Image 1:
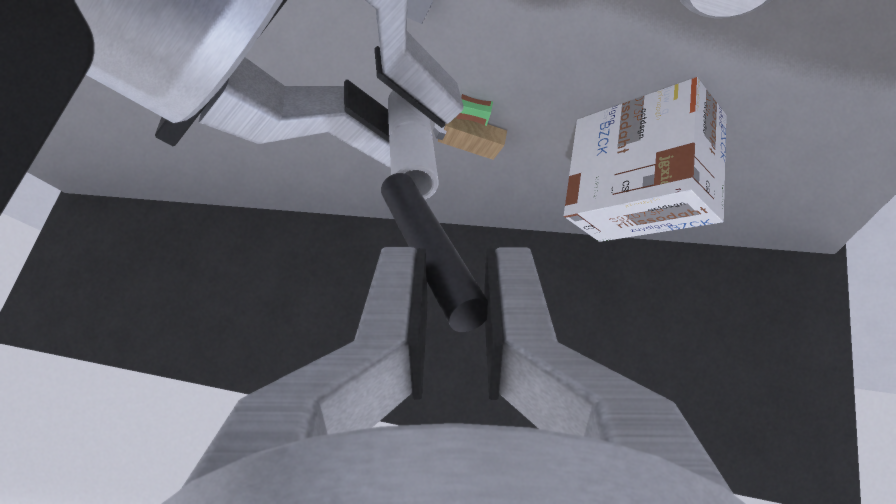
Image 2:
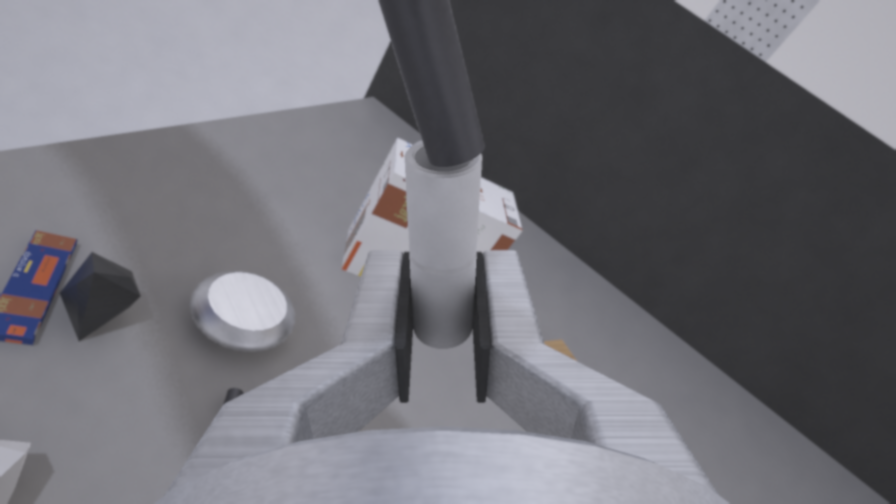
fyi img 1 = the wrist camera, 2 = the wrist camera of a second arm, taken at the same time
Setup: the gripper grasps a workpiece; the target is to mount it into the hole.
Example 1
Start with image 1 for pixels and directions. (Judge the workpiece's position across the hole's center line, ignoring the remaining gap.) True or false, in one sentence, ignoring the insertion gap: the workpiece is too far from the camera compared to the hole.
False, it is not too far from the camera.

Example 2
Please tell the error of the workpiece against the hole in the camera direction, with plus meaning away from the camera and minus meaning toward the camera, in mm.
-2.0 mm

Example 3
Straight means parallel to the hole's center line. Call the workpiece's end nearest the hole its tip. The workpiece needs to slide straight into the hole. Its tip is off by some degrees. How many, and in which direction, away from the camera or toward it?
6.5 degrees, away from the camera.

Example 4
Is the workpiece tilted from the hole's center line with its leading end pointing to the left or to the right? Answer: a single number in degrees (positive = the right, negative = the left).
-15.3
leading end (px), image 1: x=397, y=187
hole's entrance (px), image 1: x=415, y=184
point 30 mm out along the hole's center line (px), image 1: x=422, y=269
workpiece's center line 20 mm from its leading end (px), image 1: x=422, y=232
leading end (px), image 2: x=456, y=152
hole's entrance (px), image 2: x=443, y=154
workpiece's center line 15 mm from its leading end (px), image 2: x=428, y=52
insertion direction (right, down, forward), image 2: [-0.01, 0.75, 0.66]
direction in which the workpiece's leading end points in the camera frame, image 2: [0.26, 0.79, 0.55]
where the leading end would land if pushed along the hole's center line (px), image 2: x=456, y=170
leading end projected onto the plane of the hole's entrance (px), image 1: x=396, y=180

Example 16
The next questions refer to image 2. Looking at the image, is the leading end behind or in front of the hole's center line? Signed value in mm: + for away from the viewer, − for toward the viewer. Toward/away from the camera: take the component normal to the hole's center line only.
-4.6

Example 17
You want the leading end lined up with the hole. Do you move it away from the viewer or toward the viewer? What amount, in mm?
4.6 mm away
